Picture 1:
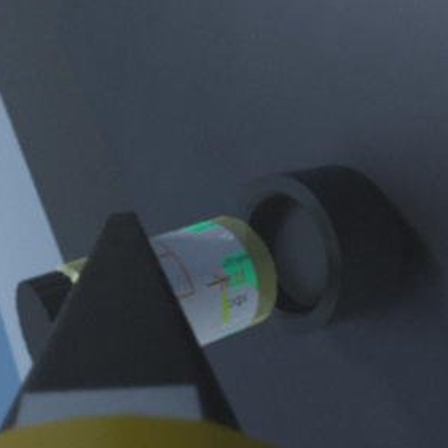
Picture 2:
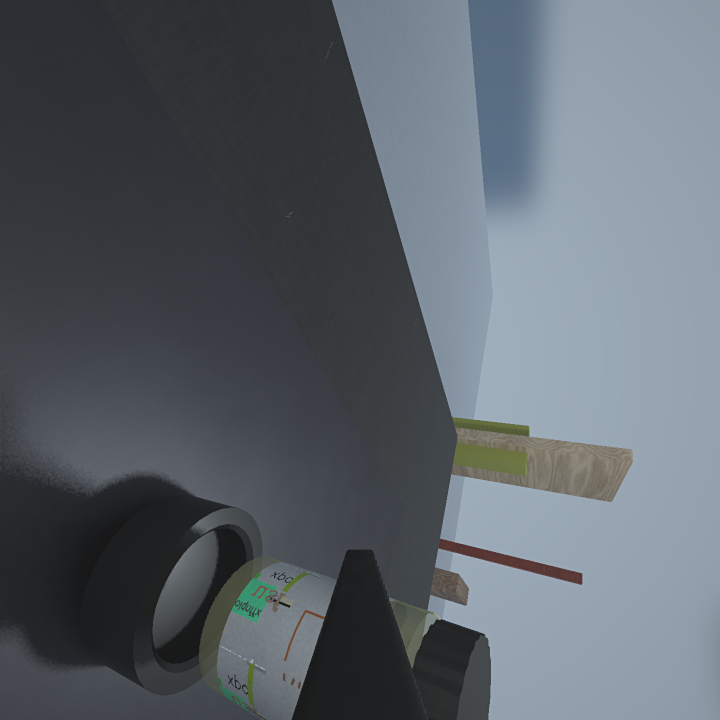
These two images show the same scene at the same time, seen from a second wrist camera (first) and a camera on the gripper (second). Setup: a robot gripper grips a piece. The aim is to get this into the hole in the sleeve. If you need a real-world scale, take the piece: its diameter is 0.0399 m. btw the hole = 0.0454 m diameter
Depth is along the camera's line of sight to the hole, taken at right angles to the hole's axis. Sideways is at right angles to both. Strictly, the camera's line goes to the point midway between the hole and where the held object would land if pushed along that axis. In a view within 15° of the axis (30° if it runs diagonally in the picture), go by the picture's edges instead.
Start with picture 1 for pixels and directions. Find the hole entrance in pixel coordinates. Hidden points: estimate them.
(277, 256)
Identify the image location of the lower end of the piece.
(239, 269)
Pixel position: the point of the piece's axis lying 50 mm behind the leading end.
(119, 311)
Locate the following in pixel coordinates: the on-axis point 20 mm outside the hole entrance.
(232, 266)
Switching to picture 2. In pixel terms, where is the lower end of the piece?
(244, 617)
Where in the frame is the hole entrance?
(209, 593)
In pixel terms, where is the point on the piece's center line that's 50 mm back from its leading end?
(371, 676)
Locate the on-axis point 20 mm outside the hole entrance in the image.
(252, 610)
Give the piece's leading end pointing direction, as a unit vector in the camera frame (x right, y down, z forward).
[-0.86, 0.00, 0.51]
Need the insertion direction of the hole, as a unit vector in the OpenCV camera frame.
[-0.91, -0.06, 0.42]
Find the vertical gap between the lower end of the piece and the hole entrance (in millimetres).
20.0 mm
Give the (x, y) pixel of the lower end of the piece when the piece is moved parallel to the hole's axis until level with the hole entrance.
(201, 599)
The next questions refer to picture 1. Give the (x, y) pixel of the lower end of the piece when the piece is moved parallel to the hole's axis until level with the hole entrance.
(285, 259)
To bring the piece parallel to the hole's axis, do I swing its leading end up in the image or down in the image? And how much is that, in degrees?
down, 6°
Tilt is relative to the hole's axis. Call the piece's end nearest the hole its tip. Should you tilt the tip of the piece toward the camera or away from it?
toward
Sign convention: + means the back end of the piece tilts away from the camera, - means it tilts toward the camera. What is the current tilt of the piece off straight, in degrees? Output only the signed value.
-4
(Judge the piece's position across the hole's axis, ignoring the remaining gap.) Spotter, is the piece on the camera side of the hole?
Yes
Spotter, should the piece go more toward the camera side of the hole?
No
